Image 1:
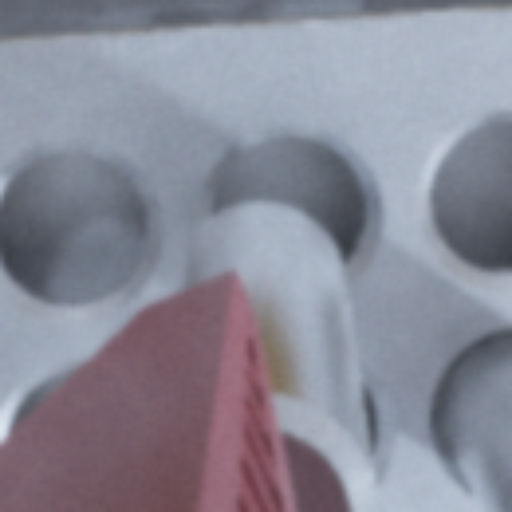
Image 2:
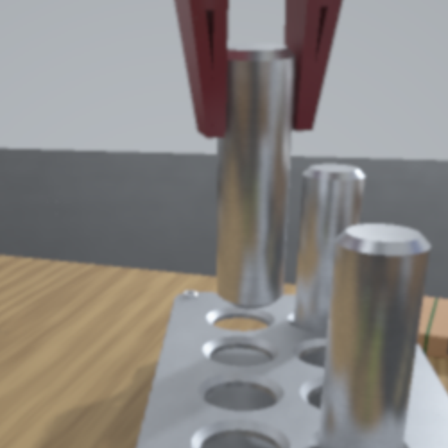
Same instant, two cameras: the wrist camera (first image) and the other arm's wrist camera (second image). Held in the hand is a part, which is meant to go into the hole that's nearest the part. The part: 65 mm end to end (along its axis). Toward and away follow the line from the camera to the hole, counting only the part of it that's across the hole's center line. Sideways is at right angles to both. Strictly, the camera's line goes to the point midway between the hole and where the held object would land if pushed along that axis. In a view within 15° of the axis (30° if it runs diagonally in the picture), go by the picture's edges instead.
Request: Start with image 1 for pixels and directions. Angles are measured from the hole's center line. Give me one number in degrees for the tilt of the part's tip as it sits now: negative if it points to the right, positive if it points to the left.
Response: -5°
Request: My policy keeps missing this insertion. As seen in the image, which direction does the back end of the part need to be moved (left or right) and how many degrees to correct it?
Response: Right, 5 degrees
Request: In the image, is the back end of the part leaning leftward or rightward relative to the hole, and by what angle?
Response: Leftward, 5°
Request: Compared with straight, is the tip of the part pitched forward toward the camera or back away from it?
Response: The tip is pitched back away from the camera.
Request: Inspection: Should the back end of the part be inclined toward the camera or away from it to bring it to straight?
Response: The back end should be inclined 2° away from the camera.
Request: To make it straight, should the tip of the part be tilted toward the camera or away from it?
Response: The tip should be tilted 2° toward the camera.
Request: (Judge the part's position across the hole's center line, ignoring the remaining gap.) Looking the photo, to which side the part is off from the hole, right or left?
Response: Left
